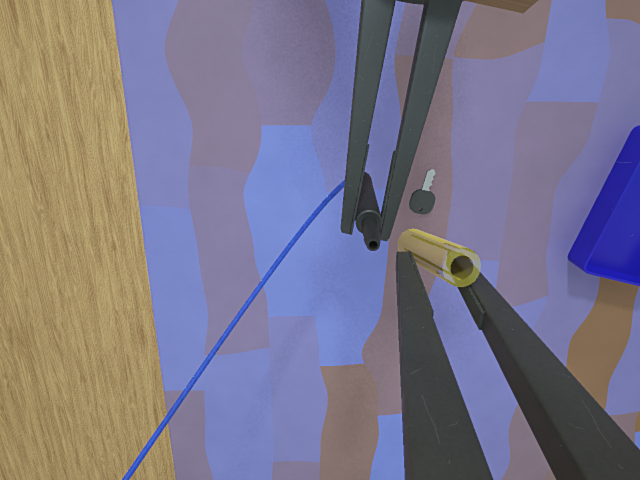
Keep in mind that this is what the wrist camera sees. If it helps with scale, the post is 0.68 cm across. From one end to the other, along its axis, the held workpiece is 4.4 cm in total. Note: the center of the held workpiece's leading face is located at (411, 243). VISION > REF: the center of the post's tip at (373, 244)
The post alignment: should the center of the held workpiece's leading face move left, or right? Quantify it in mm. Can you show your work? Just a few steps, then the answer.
Leading end at (411, 243), post at (373, 244)
Gap along the axis ≈ 1.8 mm
Pushed straight on, it lands at (411, 242)
Its miss has a component of 37.3 px right
Scale that way ≈ 2.59 px/mm
Offset = 37.3 / 2.59 = 14.4 mm
Answer: Left, 14.4 mm

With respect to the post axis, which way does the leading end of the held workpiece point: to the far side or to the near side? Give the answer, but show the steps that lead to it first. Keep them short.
Leading end at (411, 243)
30 mm back along its center line: (443, 258)
If it were straight, that would be at (425, 279)
The difference has a component of 13.9 px to the near side
At about 2.75 px/mm, that's 13.9 / 2.75 = 5.1 mm
Its back end leans asin(5.1 / 30) = 10° that way, so its leading end points to the far side
Answer: Far side

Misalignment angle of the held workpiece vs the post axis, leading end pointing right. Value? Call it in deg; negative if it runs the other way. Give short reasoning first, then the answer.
Leading end at (411, 243)
30 mm back along its center line: (443, 258)
If it were straight, that would be at (425, 279)
The difference has a component of 22.4 px right
At about 3.15 px/mm, that's 22.4 / 3.15 = 7.1 mm
Its back end leans asin(7.1 / 30) = 14° that way, so its leading end points left
Answer: -14

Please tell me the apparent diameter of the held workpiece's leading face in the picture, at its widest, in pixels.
31 px

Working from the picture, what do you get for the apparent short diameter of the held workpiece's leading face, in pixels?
29 px

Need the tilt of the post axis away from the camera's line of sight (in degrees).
23 deg

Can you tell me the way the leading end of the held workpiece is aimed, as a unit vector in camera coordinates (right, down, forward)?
[-0.15, -0.14, 0.98]
